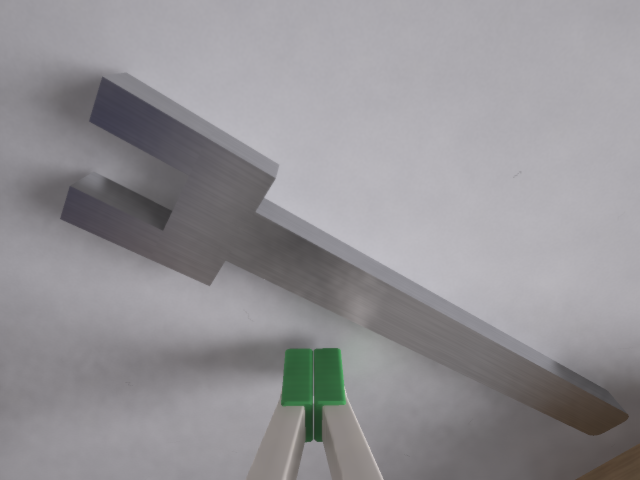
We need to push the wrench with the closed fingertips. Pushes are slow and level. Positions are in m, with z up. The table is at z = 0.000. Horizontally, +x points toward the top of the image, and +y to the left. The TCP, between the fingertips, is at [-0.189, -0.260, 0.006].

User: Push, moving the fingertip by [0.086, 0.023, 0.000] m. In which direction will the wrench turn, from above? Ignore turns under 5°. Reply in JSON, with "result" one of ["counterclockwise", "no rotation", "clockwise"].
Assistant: {"result": "clockwise"}
